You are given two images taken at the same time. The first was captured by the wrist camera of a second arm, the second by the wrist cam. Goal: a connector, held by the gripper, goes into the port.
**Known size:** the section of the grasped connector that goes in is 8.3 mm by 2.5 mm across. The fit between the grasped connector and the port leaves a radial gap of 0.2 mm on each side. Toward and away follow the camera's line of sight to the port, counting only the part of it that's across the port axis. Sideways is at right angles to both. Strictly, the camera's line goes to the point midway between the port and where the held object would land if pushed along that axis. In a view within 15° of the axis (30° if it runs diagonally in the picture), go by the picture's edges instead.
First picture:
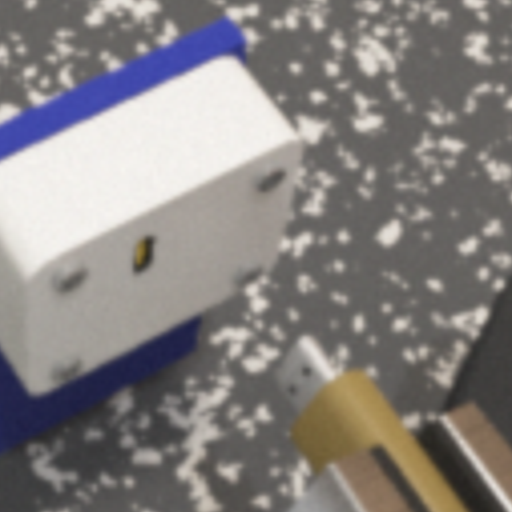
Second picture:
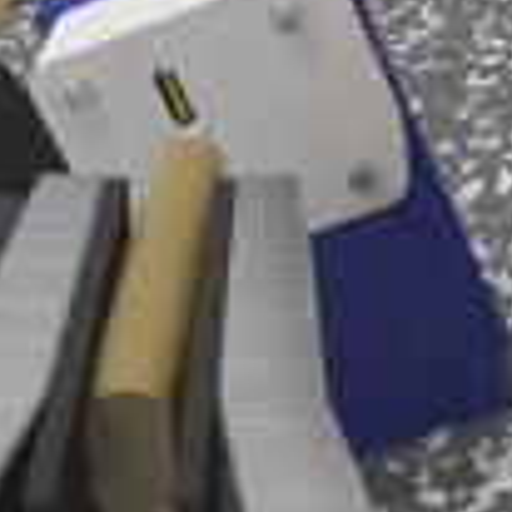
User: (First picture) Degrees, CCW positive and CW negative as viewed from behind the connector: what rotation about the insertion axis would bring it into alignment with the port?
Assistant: 23°
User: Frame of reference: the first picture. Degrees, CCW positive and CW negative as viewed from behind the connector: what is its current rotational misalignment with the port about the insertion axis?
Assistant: -23°
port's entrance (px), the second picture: (174, 97)
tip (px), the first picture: (291, 356)
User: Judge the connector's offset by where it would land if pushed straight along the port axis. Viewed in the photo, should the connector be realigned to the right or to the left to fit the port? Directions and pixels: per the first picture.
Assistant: Left
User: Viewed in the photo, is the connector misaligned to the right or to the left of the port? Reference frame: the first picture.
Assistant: Right
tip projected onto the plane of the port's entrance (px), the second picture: (214, 61)
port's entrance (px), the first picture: (143, 255)
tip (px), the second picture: (198, 155)
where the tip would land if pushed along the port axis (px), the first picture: (191, 219)
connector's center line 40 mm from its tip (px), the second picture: (140, 416)
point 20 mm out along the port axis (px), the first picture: (233, 381)
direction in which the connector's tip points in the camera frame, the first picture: [-0.47, -0.74, 0.49]
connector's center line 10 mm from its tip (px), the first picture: (339, 422)
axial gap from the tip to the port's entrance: 21.8 mm
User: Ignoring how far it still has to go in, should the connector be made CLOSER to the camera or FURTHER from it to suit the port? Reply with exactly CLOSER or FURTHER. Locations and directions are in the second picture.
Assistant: FURTHER
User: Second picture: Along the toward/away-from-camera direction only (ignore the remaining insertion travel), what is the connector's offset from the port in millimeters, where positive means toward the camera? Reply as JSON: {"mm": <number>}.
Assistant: {"mm": 6.1}
